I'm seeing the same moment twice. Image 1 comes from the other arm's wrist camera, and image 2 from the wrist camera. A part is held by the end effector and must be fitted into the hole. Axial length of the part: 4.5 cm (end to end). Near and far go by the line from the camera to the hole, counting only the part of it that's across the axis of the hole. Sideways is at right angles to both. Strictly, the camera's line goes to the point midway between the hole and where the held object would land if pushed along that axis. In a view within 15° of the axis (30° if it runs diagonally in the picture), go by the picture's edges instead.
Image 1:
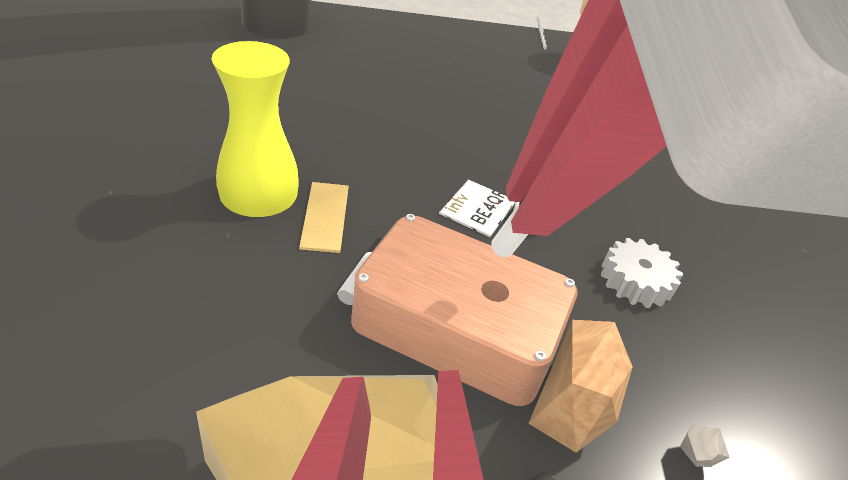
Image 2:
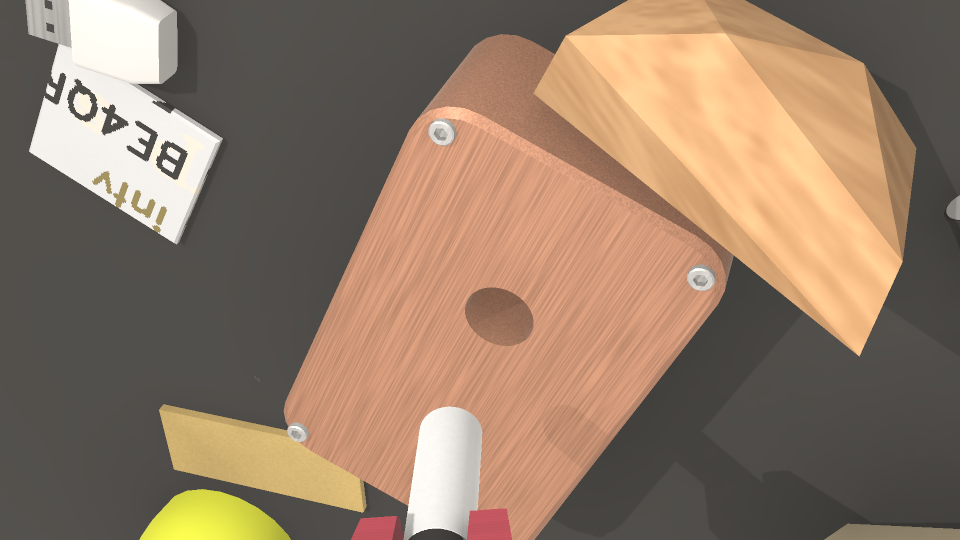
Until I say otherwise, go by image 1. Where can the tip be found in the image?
(502, 247)
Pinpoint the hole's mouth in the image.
(495, 291)
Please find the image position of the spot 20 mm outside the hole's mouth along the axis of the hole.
(504, 260)
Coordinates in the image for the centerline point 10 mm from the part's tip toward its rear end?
(510, 235)
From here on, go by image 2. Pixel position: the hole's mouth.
(499, 317)
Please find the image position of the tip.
(451, 431)
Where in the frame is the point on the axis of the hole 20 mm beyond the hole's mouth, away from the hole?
(464, 384)
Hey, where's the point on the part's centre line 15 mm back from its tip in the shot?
(445, 487)
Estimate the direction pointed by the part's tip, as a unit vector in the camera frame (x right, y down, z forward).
[0.04, -0.45, 0.89]
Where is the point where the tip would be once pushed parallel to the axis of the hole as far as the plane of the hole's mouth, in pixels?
(501, 330)
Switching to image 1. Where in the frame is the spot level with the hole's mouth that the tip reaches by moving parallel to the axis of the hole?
(488, 291)
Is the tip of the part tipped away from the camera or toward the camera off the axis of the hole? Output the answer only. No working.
away
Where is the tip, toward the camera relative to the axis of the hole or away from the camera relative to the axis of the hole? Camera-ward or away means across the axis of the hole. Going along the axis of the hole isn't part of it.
toward
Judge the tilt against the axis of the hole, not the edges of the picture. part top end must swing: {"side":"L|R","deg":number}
{"side":"L","deg":12.3}
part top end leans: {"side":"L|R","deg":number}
{"side":"R","deg":12.3}
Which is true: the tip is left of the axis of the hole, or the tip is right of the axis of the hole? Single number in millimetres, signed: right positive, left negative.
-2.8
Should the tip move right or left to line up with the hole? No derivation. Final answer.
right
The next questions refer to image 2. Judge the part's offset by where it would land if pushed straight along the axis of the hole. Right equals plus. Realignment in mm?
-1.5 mm
